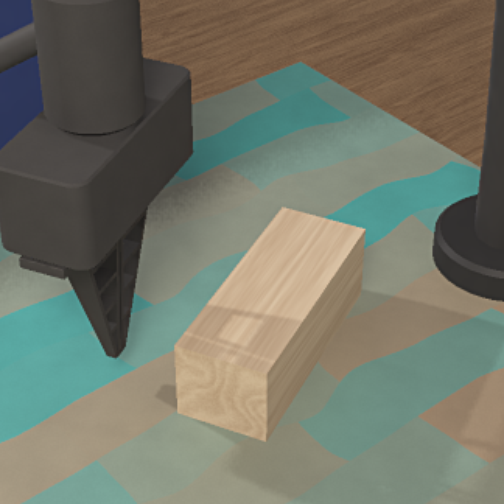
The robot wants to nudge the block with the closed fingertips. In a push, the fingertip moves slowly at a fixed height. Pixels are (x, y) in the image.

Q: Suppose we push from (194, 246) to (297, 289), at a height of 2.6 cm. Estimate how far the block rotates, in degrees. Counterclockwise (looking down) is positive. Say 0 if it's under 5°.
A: -19
